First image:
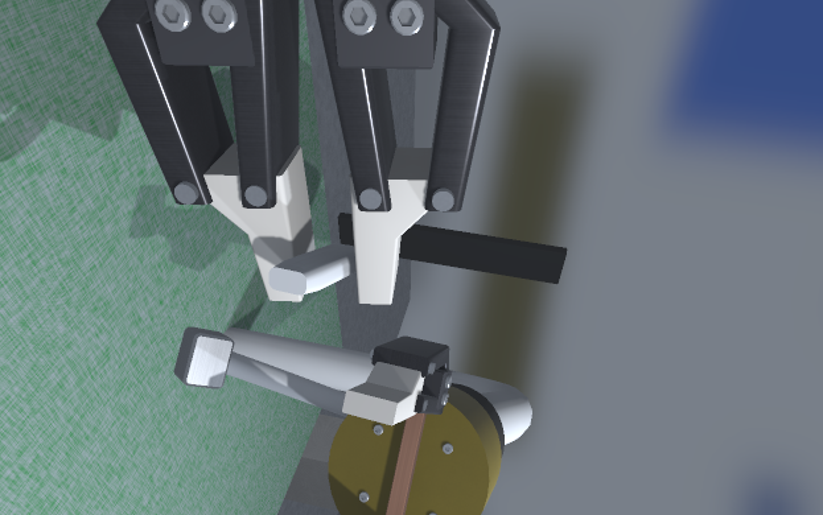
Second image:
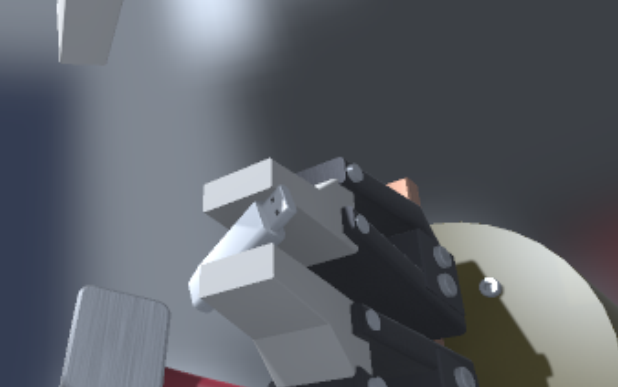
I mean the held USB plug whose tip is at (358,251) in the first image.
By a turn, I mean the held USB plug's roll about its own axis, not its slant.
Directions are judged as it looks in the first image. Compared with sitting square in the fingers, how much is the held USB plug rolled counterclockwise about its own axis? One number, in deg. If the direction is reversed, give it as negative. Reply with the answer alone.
-6
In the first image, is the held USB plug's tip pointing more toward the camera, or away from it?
away
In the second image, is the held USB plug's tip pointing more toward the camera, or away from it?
toward
